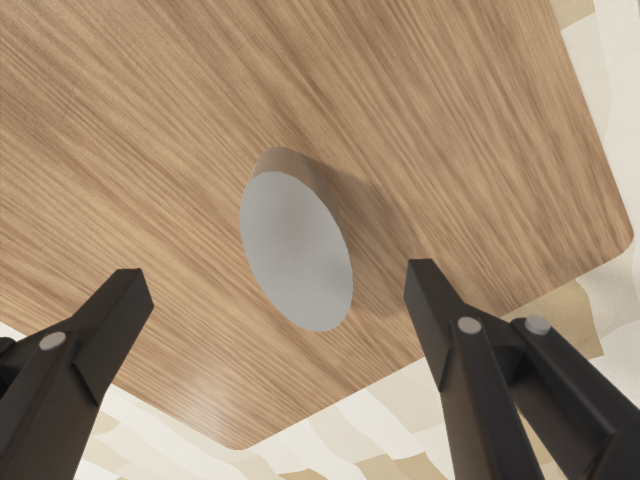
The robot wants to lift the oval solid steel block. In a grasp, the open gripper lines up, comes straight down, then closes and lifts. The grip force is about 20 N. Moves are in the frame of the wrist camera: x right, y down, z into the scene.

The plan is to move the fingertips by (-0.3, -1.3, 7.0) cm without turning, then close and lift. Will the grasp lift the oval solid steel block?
Yes

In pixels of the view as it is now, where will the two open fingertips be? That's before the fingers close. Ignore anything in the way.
(212, 243) and (366, 238)

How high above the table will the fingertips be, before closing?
1.8 cm

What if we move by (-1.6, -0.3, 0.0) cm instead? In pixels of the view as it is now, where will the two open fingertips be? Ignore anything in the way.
(95, 277) and (353, 268)

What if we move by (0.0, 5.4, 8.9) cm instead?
(227, 363) and (366, 357)

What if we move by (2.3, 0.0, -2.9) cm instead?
(187, 307) and (542, 294)

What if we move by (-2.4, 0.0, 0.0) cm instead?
(69, 288) and (327, 279)
